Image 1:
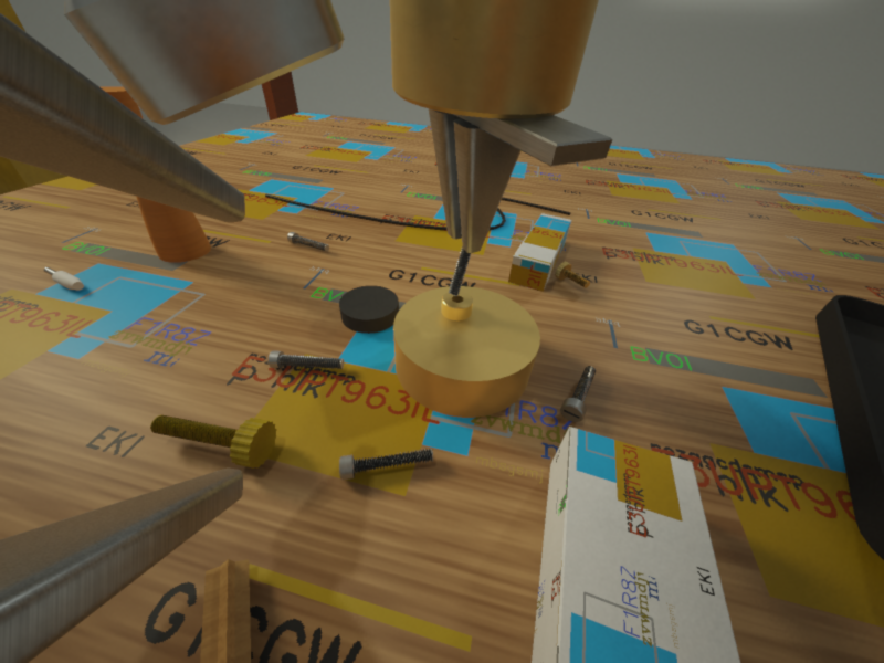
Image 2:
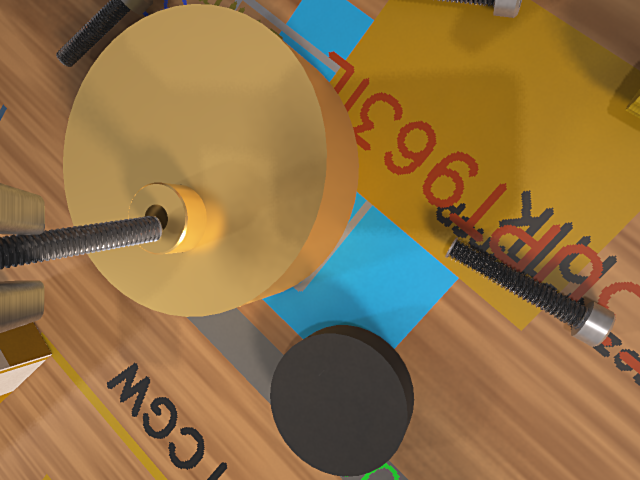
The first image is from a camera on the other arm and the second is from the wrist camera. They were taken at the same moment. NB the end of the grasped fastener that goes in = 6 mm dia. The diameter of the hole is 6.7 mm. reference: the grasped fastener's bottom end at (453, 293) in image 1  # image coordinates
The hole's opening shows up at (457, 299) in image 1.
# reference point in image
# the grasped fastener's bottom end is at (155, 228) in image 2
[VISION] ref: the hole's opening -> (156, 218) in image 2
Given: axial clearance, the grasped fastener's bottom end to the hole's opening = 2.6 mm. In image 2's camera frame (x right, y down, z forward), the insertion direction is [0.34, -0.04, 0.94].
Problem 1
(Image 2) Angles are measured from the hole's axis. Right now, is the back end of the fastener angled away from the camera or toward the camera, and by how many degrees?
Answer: Away from the camera, 18 degrees
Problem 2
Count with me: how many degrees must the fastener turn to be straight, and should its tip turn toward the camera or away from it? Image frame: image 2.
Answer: 18 degrees, away from the camera.
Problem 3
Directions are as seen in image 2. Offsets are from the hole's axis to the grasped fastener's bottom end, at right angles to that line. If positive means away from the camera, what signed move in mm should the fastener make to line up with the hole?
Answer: +2 mm
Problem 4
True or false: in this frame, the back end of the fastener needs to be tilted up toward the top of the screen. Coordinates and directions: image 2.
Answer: True
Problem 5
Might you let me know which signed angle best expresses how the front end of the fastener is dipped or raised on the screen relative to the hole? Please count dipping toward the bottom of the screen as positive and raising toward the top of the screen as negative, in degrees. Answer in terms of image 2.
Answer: -7°
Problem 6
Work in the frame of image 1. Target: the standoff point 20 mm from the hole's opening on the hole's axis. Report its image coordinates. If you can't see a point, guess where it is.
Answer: (460, 266)
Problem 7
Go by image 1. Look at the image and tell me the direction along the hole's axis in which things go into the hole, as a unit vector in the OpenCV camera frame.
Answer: [-0.05, 0.76, 0.65]
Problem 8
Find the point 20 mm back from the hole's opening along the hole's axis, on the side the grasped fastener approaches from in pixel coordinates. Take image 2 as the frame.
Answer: (89, 218)
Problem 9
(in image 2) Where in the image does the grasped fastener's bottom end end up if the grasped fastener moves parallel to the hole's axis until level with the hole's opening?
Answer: (162, 227)
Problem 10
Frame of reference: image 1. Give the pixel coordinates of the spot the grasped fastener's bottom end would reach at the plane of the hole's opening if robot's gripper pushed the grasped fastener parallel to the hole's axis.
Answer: (452, 297)
